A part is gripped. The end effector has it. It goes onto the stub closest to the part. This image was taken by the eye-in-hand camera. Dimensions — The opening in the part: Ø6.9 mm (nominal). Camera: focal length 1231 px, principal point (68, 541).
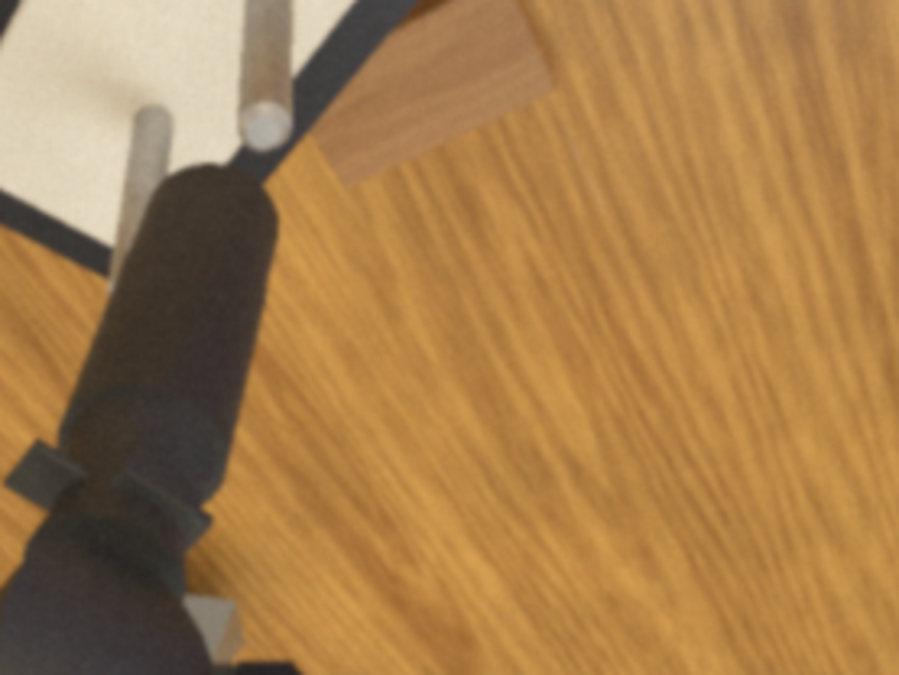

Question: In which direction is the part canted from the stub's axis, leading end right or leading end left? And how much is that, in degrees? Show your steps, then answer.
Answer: Leading end at (211, 224)
50 mm back along its center line: (122, 513)
If it were straight, that would be at (185, 564)
The difference has a component of 63.2 px left
At about 11.04 px/mm, that's 63.2 / 11.04 = 5.7 mm
Its back end leans asin(5.7 / 50) = 7° that way, so its leading end points right
Final answer: 7 degrees right
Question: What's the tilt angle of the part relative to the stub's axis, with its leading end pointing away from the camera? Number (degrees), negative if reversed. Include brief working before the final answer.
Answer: If it were straight, the part would be seen about 37° from end-on
It's seen about 31° from end-on
Its back end leans 37 - 31 = 6° closer to the camera, so its leading end points farther from the camera
Final answer: 6
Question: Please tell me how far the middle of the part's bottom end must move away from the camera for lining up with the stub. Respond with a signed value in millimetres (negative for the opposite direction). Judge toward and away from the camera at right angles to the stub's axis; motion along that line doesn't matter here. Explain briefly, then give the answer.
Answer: Leading end at (211, 224), stub at (263, 132)
Gap along the axis ≈ 13.0 mm
Pushed straight on, it lands at (217, 158)
Its miss has a component of 26.7 px farther from the camera
Scale that way ≈ 7.16 px/mm
Offset = 26.7 / 7.16 = 3.7 mm
Final answer: -3.7
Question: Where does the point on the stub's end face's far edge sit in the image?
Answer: (262, 147)
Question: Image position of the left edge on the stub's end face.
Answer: (246, 132)
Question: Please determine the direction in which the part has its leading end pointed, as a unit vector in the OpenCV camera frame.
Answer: [0.24, -0.69, 0.68]
